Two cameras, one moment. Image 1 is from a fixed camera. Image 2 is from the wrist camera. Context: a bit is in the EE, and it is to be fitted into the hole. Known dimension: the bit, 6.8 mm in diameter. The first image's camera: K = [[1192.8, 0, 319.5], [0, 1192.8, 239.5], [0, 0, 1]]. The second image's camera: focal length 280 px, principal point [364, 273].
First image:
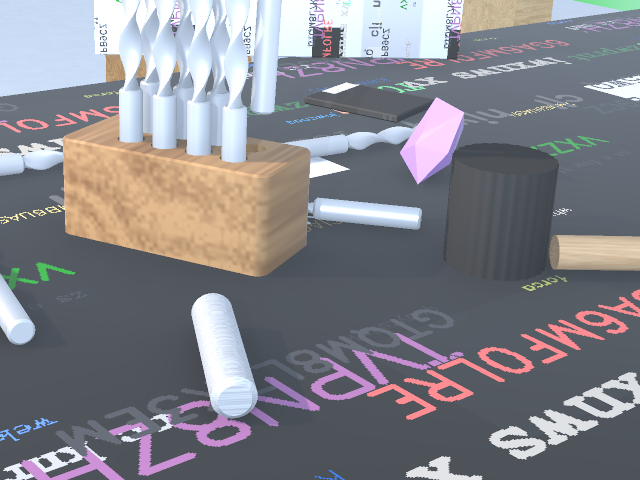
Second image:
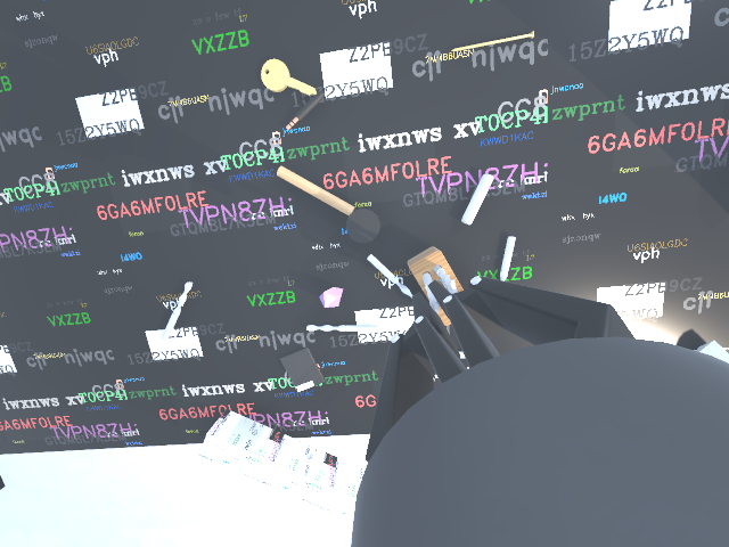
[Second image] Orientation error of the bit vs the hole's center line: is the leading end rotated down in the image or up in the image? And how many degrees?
Up, 2 deg
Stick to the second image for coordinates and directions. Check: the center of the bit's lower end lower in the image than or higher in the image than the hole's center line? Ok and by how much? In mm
Higher, 2 mm
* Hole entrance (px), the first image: [252, 148]
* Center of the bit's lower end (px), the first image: [262, 112]
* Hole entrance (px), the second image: [426, 275]
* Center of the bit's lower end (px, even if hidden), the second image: [426, 276]
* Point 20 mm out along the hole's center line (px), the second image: [430, 280]
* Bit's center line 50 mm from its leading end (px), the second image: [432, 295]
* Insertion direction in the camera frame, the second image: [0.07, -0.21, 0.98]
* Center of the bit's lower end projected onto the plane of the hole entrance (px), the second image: [424, 273]
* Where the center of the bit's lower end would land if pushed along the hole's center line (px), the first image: [260, 148]
